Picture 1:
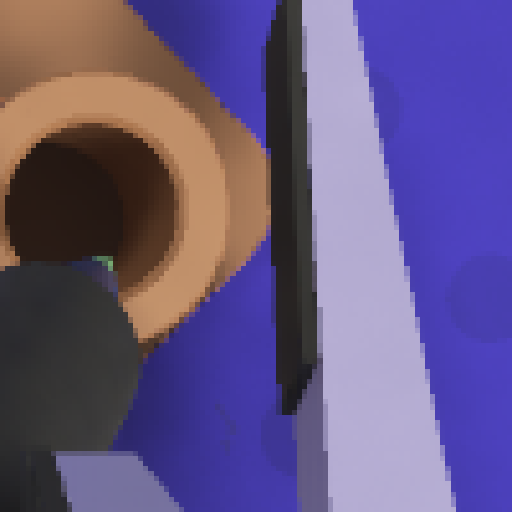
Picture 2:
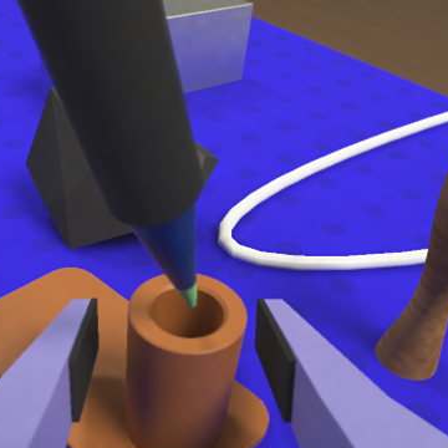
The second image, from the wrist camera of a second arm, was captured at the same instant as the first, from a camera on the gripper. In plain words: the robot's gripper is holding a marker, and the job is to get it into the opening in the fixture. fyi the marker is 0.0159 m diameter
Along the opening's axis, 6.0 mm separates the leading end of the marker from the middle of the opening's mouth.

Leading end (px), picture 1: (103, 263)
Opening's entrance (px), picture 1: (92, 210)
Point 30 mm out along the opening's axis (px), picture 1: (145, 197)
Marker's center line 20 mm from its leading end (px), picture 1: (68, 316)
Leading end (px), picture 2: (192, 304)
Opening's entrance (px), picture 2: (187, 309)
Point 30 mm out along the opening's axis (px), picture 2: (202, 189)
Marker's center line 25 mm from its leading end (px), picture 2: (166, 225)
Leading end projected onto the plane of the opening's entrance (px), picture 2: (189, 325)
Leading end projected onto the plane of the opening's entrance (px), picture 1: (94, 264)
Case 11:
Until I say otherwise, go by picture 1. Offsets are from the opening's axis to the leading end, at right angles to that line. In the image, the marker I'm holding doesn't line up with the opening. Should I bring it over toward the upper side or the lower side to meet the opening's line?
upper
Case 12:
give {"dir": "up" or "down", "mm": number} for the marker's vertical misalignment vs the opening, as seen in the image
{"dir": "down", "mm": 5}
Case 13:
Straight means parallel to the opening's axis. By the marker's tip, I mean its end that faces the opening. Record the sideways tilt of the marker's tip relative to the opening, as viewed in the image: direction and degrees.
Right, 16°
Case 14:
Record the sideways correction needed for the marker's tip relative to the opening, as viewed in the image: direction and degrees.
Left, 16°
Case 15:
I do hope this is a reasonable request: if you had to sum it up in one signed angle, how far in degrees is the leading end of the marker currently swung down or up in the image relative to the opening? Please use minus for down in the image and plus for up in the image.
+14°
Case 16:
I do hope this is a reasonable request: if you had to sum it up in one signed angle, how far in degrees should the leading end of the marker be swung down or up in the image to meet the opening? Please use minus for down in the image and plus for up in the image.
-14°
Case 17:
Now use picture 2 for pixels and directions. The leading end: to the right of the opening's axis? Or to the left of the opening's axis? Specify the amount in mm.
1 mm right
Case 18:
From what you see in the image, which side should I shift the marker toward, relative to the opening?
The left
